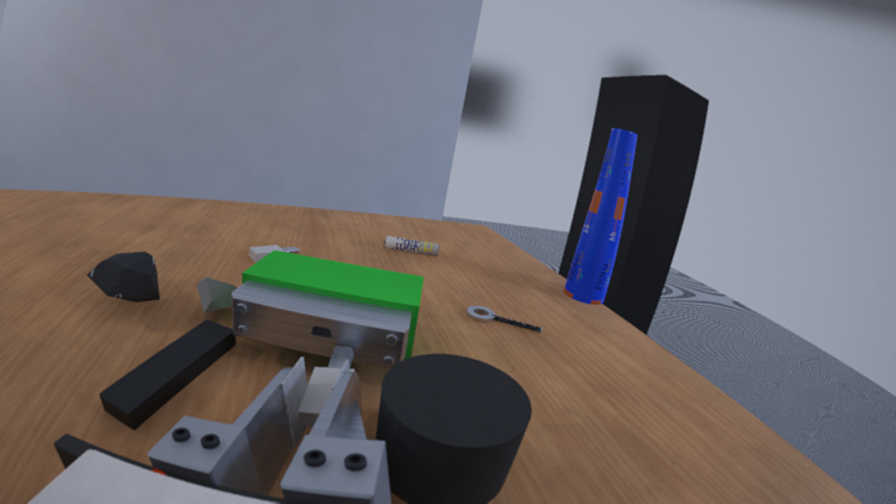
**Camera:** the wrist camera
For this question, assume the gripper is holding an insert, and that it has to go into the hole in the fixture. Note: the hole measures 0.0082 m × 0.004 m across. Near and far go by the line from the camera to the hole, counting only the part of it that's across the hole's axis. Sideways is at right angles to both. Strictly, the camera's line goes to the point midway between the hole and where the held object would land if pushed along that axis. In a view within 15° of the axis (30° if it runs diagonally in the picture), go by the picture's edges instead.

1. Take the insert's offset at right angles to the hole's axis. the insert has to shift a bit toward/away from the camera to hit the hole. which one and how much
toward, 1.4 mm

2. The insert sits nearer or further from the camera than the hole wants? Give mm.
Further, 1.4 mm.

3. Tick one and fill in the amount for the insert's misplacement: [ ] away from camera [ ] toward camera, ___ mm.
Away from camera, 1.4 mm

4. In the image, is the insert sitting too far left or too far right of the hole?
Right

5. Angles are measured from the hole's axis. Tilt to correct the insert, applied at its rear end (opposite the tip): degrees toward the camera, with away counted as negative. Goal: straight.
6°

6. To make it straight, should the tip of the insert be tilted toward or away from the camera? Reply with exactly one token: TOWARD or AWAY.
AWAY

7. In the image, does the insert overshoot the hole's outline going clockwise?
No.

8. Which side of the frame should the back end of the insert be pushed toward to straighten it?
Left

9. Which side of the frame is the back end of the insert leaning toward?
Right
